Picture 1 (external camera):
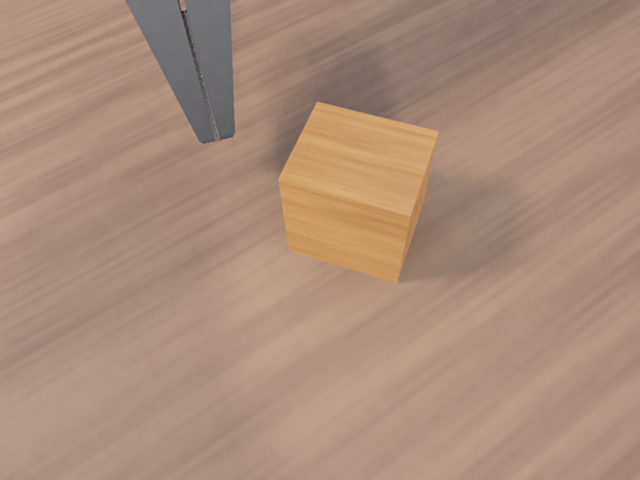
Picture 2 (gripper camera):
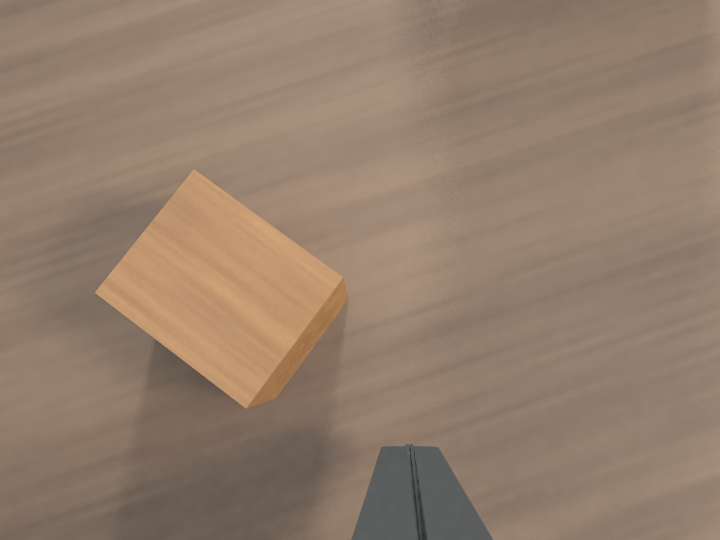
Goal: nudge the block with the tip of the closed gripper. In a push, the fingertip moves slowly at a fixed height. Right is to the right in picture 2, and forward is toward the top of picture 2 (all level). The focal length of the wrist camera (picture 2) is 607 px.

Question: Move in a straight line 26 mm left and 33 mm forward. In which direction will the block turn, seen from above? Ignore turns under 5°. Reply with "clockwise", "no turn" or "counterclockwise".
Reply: counterclockwise
